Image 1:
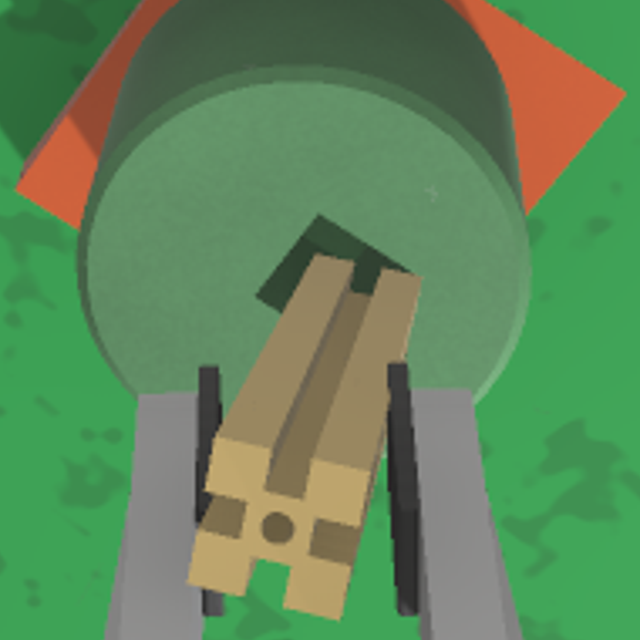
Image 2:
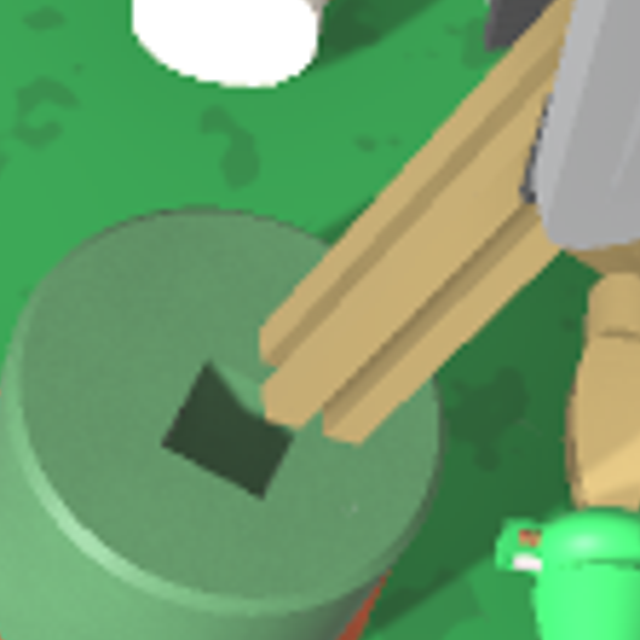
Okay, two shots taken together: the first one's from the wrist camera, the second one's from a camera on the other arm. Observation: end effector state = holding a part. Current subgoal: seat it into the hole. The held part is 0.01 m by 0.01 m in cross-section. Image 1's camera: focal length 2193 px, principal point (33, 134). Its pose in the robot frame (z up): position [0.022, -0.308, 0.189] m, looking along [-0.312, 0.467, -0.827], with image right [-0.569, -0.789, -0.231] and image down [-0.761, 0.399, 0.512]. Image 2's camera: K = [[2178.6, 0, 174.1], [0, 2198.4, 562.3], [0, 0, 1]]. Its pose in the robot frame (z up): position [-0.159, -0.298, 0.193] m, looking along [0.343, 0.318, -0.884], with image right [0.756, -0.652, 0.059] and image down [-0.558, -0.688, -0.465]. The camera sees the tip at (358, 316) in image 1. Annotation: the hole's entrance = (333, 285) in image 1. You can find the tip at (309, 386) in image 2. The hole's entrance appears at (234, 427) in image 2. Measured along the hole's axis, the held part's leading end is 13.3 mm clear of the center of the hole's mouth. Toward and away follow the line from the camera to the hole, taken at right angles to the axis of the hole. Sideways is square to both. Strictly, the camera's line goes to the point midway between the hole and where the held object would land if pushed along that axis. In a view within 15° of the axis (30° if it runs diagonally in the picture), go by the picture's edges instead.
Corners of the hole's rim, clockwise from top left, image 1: (318, 213), (414, 273), (348, 355), (254, 296)
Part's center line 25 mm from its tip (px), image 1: (334, 379)
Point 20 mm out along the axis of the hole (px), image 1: (328, 385)
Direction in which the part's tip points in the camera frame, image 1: [0.22, -0.12, 0.97]
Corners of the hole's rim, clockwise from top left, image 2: (207, 357), (308, 410), (262, 500), (159, 445)
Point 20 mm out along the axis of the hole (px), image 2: (286, 327)
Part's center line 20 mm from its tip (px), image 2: (425, 266)
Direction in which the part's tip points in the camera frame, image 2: [-0.46, 0.45, 0.77]
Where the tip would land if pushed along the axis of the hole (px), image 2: (273, 450)
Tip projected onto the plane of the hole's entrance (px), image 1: (360, 253)

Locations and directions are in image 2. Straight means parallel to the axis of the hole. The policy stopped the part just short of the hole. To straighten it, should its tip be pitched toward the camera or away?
Its tip should be pitched away from the camera.

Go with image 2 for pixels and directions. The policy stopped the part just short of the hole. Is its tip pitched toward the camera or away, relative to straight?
Its tip is pitched toward the camera.

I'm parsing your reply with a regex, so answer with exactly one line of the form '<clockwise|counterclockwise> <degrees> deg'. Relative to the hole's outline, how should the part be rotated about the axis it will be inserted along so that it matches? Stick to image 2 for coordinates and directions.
clockwise 25 deg

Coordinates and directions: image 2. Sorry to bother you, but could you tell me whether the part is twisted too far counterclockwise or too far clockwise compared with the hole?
Counterclockwise

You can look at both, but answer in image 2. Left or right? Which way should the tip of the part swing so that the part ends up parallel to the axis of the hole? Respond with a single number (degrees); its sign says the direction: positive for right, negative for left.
11

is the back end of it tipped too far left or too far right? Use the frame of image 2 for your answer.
right

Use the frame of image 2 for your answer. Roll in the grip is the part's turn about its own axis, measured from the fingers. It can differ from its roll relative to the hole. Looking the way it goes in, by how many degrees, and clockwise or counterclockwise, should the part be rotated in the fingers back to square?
It should be rotated 12° counterclockwise back to square.

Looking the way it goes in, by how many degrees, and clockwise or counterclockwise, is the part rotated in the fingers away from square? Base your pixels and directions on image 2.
It's rotated 12° clockwise away from square.

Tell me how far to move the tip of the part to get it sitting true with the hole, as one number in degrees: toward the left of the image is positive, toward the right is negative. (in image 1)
4°
